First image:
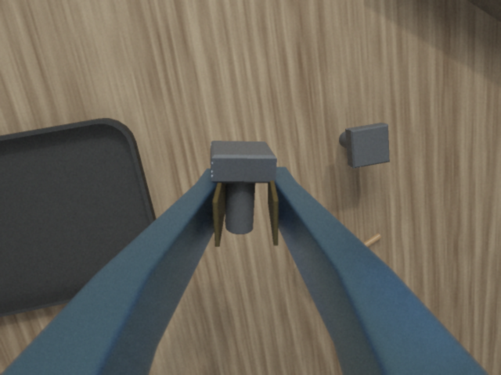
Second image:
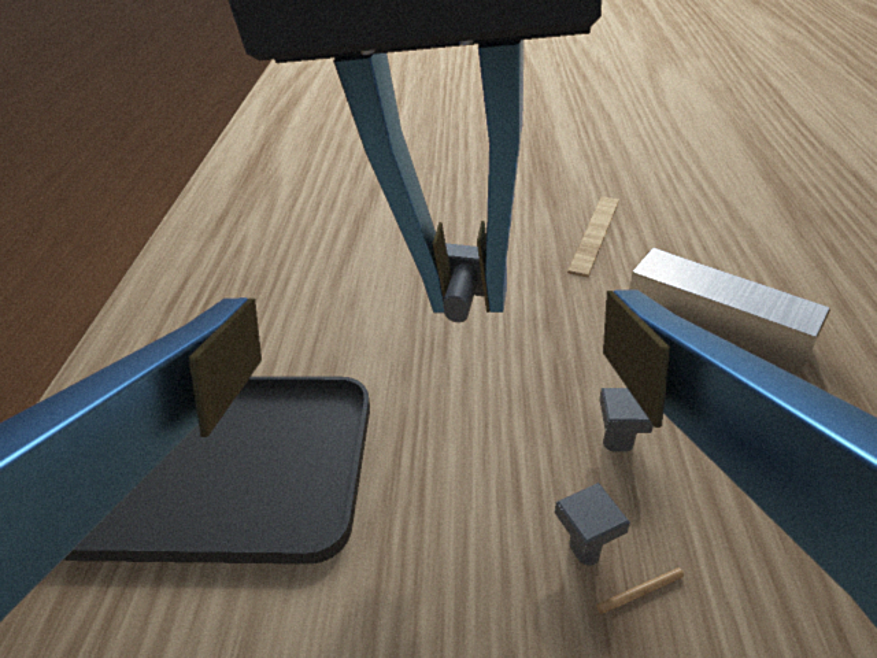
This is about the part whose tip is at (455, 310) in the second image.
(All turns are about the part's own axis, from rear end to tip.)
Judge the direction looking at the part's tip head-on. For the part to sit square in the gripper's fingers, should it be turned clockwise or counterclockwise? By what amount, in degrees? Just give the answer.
counterclockwise, 7°

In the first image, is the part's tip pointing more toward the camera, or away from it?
away

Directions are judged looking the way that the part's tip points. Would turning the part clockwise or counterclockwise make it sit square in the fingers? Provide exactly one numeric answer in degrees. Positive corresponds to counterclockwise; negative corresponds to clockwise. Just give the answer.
-7
